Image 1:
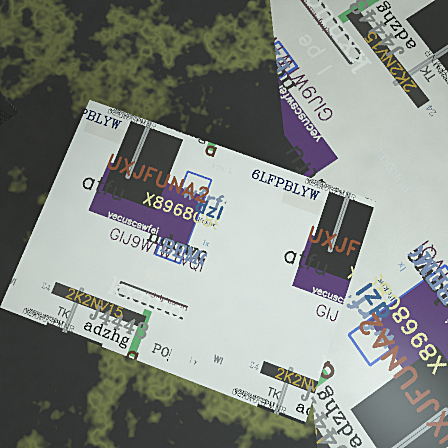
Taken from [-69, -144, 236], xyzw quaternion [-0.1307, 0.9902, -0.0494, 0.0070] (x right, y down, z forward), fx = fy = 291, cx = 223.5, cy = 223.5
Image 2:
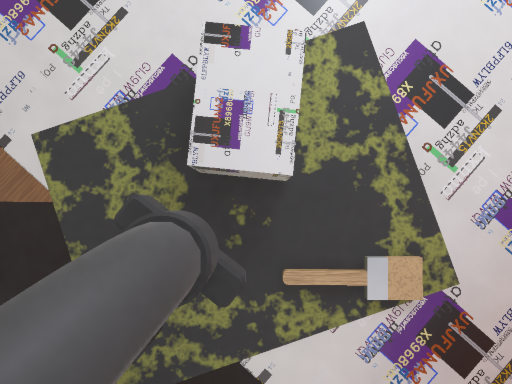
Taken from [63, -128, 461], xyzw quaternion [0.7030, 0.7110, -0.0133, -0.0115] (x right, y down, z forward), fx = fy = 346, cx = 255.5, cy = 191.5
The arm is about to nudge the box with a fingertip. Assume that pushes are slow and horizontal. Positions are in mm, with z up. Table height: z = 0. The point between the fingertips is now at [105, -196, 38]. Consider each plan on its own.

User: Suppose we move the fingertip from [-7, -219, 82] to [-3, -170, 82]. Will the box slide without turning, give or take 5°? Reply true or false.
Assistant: false

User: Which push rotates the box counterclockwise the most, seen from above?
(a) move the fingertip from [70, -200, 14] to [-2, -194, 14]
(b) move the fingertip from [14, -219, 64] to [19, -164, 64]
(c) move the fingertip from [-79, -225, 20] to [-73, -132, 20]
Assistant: (b)

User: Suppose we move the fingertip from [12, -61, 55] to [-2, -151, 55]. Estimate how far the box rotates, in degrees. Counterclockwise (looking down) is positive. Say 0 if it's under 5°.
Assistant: -36
